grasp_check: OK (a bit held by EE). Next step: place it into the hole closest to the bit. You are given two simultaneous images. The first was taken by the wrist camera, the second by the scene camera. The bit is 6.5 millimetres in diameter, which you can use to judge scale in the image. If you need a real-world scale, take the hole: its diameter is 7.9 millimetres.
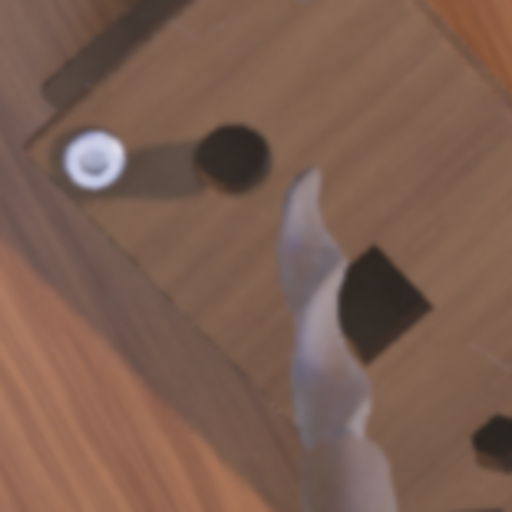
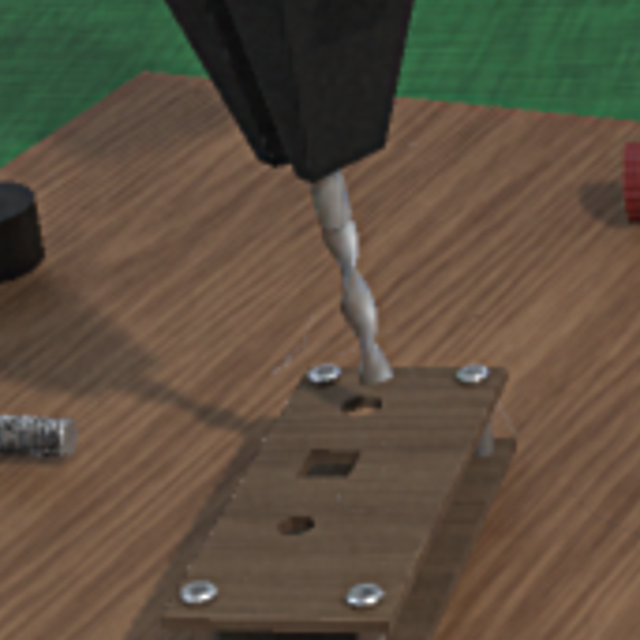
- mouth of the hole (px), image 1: (232, 161)
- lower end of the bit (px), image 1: (301, 193)
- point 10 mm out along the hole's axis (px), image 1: (235, 206)
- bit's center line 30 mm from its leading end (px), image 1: (335, 416)
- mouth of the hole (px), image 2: (361, 405)
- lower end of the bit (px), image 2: (375, 379)
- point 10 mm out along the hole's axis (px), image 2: (354, 359)
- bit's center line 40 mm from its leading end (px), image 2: (330, 199)
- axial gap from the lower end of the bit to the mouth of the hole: 8.0 mm
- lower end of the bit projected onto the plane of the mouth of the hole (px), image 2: (380, 416)
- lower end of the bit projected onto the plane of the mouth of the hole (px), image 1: (294, 157)

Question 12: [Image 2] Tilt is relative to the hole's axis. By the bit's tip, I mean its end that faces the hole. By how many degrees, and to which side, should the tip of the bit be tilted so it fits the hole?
6° to the left

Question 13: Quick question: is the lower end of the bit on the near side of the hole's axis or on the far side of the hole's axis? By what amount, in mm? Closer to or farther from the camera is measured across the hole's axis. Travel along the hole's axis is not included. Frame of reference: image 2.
near side, 5.7 mm

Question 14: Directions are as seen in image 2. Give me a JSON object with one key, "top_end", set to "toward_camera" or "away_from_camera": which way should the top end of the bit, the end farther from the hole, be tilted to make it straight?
{"top_end": "away_from_camera"}

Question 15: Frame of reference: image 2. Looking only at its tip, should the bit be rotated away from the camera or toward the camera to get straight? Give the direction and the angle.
Toward the camera, 3°

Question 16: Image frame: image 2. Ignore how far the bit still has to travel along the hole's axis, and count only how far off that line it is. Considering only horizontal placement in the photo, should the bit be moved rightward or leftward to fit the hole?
It should be moved leftward.

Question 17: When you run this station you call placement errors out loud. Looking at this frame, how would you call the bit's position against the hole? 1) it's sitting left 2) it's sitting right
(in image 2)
2
